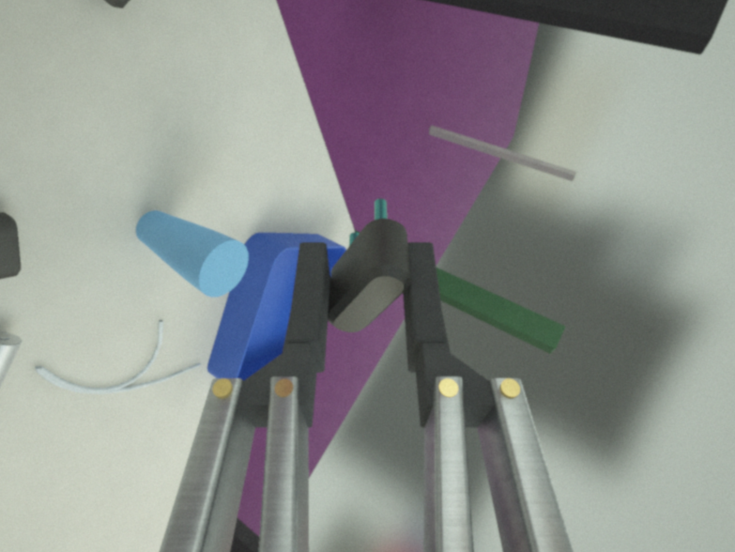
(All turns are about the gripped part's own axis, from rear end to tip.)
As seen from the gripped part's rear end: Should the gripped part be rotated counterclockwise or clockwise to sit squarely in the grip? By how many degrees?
counterclockwise, 30°

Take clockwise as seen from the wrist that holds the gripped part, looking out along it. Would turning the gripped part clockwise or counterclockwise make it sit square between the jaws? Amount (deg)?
counterclockwise, 30°

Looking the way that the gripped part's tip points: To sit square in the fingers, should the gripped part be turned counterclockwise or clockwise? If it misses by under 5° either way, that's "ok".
counterclockwise

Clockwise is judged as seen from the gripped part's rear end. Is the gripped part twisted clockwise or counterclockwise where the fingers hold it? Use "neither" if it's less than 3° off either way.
clockwise
